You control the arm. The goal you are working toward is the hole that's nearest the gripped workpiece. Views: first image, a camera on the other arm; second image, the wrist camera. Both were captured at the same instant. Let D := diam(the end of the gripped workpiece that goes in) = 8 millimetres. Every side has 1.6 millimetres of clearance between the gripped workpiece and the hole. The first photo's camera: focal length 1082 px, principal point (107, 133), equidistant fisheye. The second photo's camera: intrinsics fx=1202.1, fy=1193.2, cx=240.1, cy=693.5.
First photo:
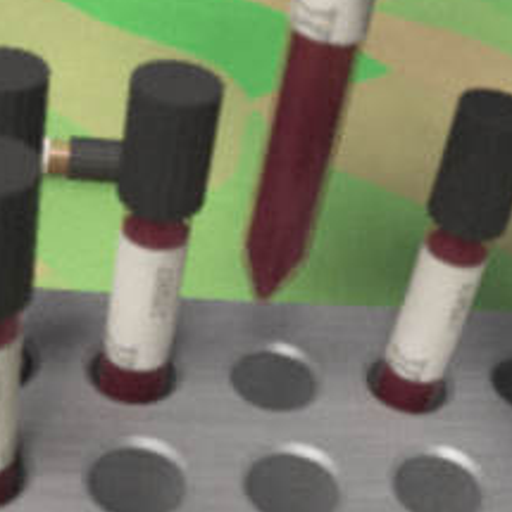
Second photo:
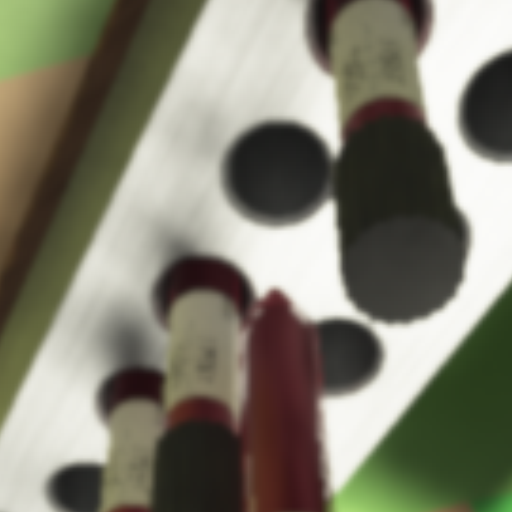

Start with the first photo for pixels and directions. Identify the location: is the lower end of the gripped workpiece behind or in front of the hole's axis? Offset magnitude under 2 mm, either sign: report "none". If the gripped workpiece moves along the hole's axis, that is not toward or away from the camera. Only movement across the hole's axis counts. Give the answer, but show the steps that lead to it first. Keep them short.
The first photo: tip at (261, 300), hole at (275, 375)
The second photo: tip at (275, 293), hole at (278, 175)
Let g be the gap along the axis, d the offset away from the first photo's camera, and s the offset to the right in the first photo
s ≈ -4.0 mm
In the first photo it looks 8.2 mm out along the axis: 0.74 g + 0.68 d + 0.01 s = 8.2
In the second photo it looks 11.4 mm out along the axis: 0.51 g - 0.64 d - 0.58 s = 11.4
Solving: g = 14.0 mm, d = -3.1 mm
Answer: in front

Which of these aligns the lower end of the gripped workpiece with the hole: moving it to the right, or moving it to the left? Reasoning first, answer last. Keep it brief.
Tip at (261, 300), hole at (275, 375)
Gap along the axis ≈ 14.1 mm
Pushed straight in, it lands at (240, 384)
Its miss has a component of 31.2 px to the left
Scale that way ≈ 7.86 px/mm
Offset = 31.2 / 7.86 = 4.0 mm
Answer: right
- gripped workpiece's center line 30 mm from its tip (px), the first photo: (315, 80)
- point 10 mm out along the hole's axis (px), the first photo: (290, 317)
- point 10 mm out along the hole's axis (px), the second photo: (280, 228)
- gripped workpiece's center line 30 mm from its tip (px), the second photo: (288, 494)
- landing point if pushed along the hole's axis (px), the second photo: (272, 217)
